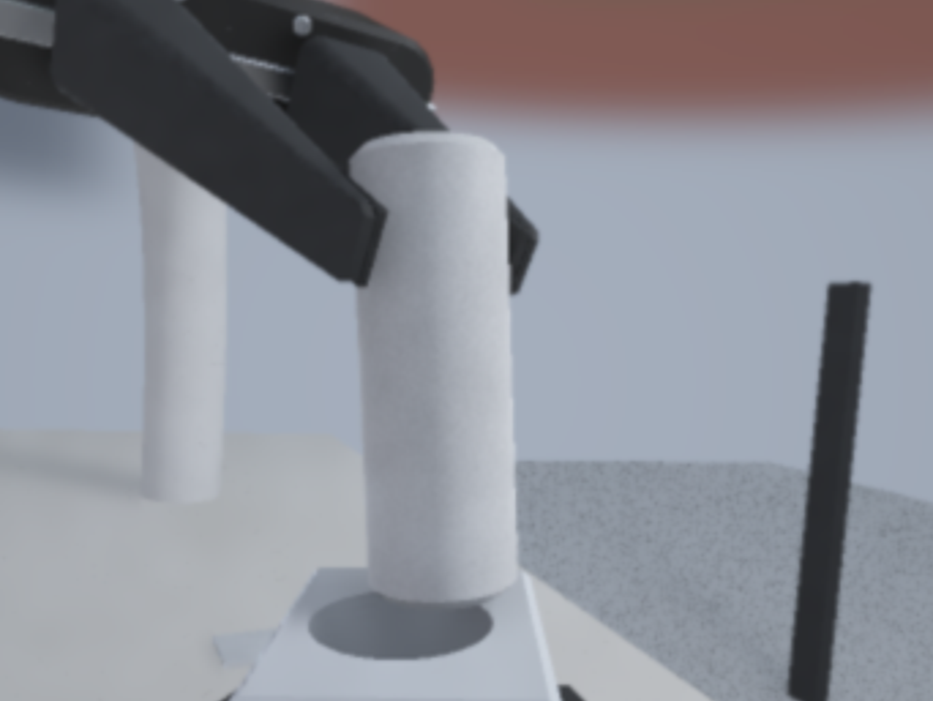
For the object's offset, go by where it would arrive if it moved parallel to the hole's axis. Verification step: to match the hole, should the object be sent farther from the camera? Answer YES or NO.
NO

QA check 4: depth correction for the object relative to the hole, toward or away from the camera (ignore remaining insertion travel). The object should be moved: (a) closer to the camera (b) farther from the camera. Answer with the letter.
a

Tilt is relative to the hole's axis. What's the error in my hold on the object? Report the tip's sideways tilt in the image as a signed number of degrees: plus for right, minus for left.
3°

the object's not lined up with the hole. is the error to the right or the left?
to the right
